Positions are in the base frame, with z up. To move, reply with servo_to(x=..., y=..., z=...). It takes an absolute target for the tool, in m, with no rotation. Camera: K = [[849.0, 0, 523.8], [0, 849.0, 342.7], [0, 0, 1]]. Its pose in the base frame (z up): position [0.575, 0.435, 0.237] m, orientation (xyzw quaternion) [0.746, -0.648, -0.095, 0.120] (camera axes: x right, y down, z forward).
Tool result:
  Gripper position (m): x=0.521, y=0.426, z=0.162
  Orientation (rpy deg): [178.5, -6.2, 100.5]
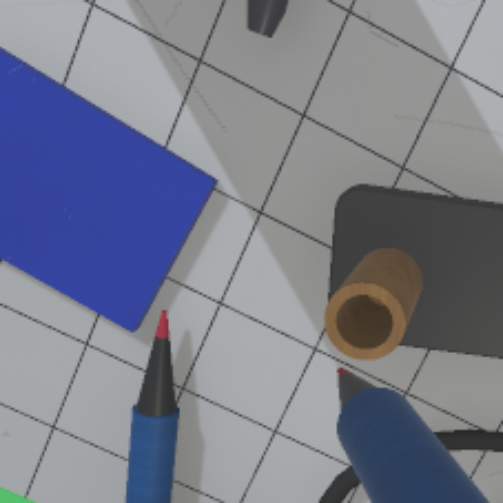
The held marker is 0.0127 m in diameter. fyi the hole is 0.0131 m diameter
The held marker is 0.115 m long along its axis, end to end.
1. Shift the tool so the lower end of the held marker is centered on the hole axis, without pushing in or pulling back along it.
servo_to(x=0.521, y=0.427, z=0.162)
